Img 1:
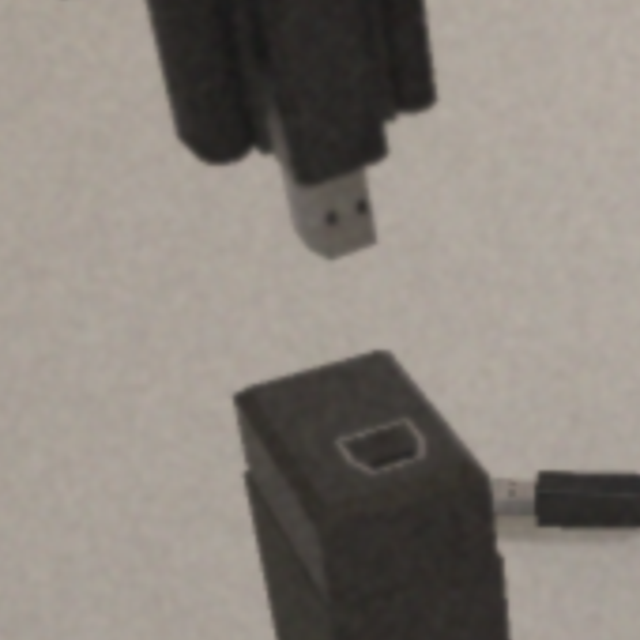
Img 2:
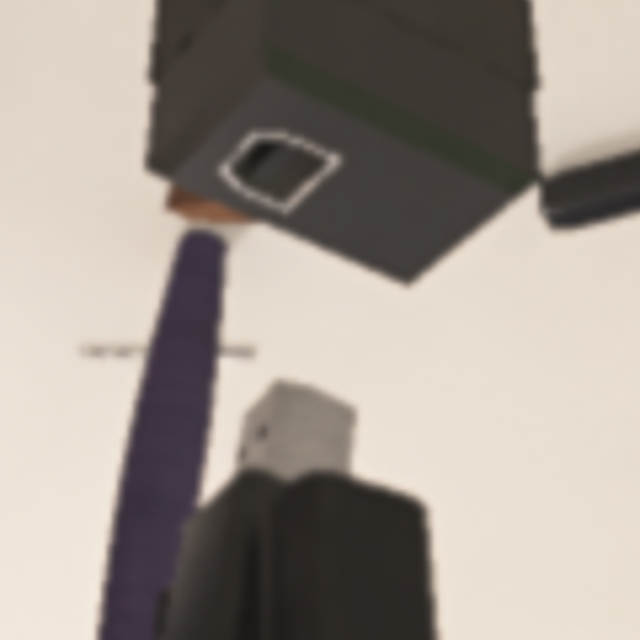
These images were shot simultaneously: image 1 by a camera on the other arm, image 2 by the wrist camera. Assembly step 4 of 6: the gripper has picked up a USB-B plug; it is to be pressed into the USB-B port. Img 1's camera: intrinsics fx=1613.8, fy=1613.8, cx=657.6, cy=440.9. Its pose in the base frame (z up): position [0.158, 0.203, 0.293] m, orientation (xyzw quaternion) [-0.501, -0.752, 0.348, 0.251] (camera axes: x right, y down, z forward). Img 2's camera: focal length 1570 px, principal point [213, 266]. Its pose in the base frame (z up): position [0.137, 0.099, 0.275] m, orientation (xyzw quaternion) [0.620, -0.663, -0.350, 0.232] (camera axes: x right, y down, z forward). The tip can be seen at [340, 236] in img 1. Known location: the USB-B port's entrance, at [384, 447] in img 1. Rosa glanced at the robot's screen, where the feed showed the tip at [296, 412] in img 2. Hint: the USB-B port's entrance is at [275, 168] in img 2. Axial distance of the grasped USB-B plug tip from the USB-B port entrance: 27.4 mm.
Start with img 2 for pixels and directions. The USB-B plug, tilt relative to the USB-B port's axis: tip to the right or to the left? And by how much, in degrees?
Right, 5°
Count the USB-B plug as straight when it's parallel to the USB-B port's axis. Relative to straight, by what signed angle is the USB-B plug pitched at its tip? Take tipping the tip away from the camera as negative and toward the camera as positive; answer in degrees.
-9°
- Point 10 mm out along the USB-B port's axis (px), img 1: [375, 377]
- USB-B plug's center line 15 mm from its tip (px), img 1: [318, 122]
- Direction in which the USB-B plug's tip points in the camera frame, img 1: [0.01, 0.70, 0.71]
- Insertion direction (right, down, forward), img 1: [0.01, 0.82, 0.57]
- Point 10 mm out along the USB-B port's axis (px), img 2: [272, 249]
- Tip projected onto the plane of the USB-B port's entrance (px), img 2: [302, 172]
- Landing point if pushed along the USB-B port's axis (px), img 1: [369, 439]
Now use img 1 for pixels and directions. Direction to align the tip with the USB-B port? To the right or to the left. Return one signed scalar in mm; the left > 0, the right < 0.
-1.6
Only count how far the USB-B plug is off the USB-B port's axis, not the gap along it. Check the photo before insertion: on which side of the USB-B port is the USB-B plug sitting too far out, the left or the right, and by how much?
The left, 1.6 mm
